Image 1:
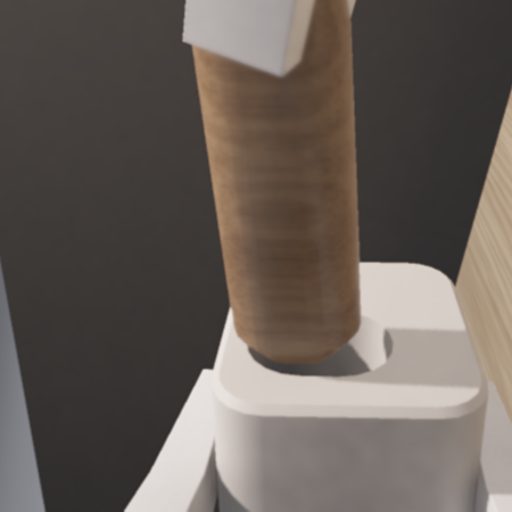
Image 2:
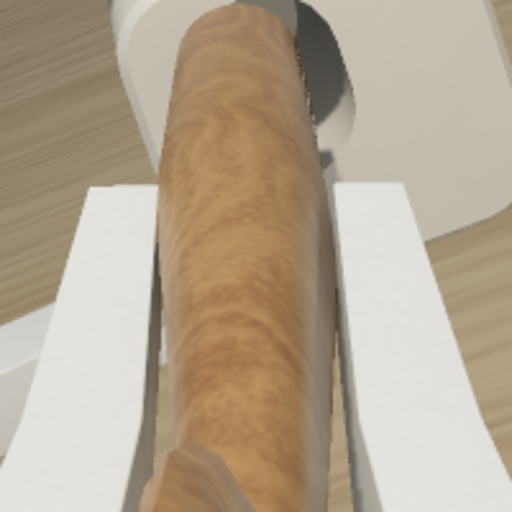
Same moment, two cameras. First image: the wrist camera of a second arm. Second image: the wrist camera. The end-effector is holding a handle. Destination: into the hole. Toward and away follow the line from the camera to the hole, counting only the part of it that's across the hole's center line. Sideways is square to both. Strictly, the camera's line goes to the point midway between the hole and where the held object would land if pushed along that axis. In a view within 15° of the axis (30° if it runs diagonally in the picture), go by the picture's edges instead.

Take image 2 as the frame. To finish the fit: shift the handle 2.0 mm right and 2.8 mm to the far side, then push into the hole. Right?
Not yet. Swing the handle's tail end 6 degrees right and 4 degrees to the far side, pivoting on its leading end. Twist it 5 degrees counterclockwise, as seen from its tail end. Then make that move, and guide it straight in.
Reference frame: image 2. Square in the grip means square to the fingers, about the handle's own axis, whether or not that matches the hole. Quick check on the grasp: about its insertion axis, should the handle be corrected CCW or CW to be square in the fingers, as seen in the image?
CW
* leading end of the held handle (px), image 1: (299, 344)
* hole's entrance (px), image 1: (319, 341)
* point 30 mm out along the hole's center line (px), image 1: (322, 121)
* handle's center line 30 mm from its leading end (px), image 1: (280, 128)
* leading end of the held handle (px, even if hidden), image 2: (243, 76)
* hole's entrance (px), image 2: (273, 89)
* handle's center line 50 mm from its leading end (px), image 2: (247, 286)
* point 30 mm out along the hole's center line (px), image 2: (330, 204)
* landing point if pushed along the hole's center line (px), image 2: (242, 73)
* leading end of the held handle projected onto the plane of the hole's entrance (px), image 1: (299, 351)
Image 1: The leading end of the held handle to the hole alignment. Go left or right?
right
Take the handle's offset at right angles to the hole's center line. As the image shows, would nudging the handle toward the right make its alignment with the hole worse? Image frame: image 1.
No
